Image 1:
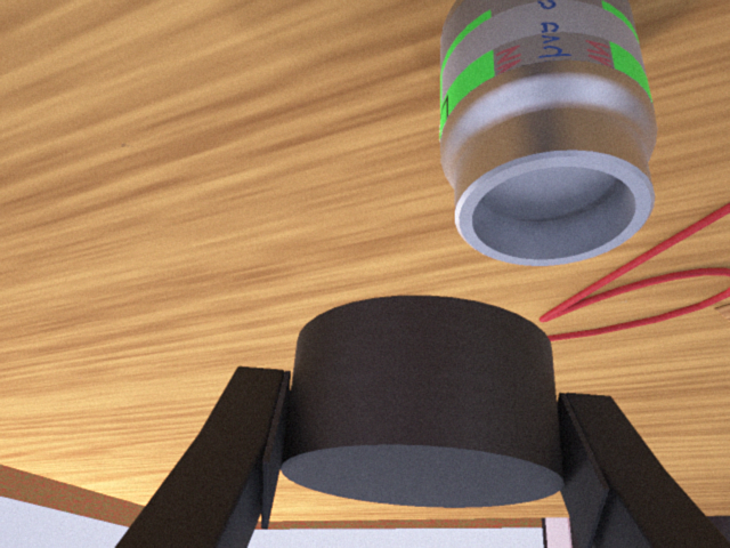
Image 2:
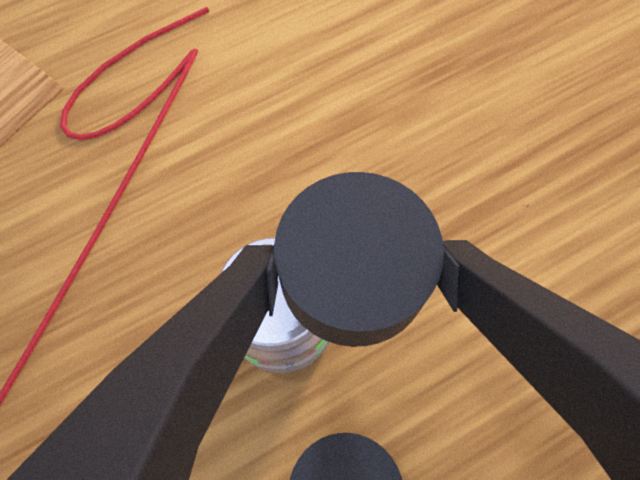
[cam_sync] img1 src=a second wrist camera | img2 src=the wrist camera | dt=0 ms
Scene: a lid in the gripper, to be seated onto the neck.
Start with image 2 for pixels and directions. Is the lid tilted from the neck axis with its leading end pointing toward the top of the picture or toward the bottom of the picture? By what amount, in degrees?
1 degree down
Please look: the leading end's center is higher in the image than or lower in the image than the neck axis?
lower
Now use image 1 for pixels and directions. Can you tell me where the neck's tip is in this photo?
[551, 218]
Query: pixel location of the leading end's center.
[421, 353]
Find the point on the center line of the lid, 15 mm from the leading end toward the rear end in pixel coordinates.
[420, 428]
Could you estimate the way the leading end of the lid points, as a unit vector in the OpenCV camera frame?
[0.07, -0.87, 0.49]
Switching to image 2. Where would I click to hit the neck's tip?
[271, 289]
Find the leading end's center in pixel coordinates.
[354, 272]
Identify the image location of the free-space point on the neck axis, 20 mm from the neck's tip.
[266, 275]
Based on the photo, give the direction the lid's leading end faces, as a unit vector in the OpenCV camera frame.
[0.01, 0.35, 0.94]
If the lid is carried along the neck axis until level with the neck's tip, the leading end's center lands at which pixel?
[348, 301]
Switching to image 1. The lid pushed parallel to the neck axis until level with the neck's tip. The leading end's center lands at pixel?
[424, 192]
